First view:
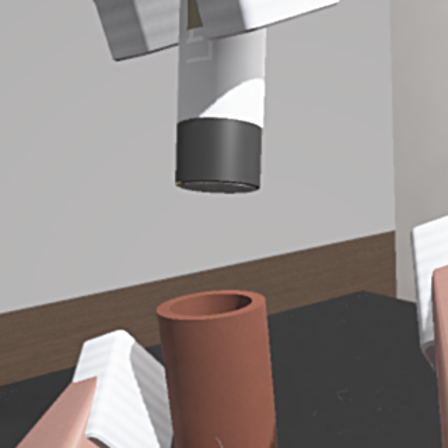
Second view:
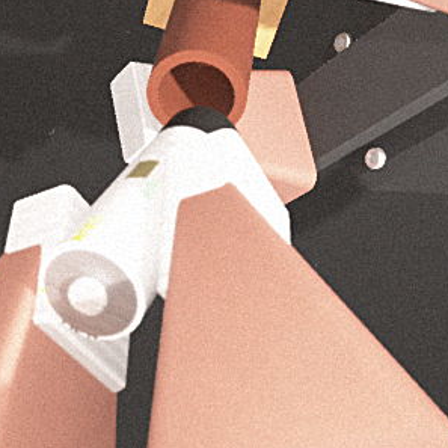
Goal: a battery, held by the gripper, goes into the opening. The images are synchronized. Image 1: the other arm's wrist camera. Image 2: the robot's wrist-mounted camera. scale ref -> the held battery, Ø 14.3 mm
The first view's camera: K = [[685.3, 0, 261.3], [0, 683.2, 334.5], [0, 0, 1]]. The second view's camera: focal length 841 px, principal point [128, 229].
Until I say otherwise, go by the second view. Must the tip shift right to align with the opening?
No

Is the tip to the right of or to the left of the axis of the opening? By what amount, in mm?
3.0 mm right

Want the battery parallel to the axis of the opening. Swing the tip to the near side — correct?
Yes

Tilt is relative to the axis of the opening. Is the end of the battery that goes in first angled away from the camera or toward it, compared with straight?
away

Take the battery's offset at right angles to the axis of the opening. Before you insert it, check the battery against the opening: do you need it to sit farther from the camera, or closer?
Farther

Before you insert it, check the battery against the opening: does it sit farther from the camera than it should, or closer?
Closer

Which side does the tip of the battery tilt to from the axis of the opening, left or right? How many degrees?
12 degrees right
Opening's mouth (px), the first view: [211, 304]
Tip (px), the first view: [217, 188]
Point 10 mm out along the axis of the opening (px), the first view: [205, 249]
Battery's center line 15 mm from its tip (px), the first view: [220, 97]
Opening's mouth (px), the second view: [196, 96]
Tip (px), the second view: [202, 144]
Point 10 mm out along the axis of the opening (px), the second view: [189, 123]
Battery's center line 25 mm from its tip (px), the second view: [155, 207]
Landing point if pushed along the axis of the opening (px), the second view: [214, 85]
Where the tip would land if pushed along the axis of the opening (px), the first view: [229, 306]

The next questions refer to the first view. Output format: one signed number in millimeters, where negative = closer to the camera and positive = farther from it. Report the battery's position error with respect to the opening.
-2.9

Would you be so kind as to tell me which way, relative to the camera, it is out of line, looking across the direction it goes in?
Toward the camera

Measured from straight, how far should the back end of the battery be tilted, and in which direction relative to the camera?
12°, toward the camera

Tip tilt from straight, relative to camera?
12° toward the camera.
